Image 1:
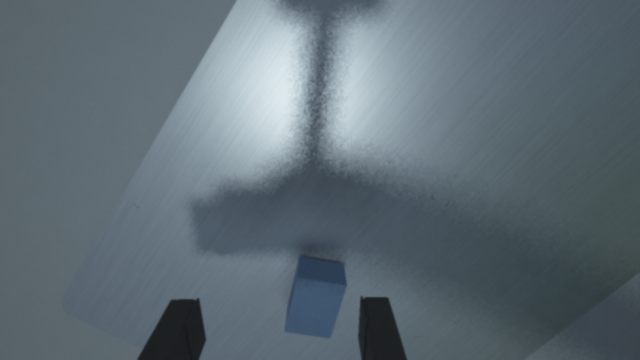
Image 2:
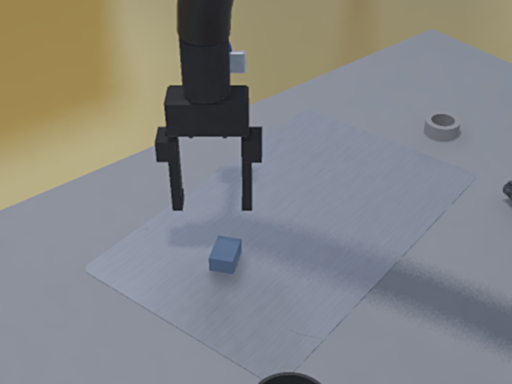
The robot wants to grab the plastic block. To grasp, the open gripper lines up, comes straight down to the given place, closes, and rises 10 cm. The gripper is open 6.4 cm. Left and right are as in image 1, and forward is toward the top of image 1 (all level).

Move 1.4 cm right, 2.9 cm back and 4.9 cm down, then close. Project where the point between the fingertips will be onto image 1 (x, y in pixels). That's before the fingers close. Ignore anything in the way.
(315, 292)

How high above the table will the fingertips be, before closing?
0.6 cm

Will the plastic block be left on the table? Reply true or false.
false
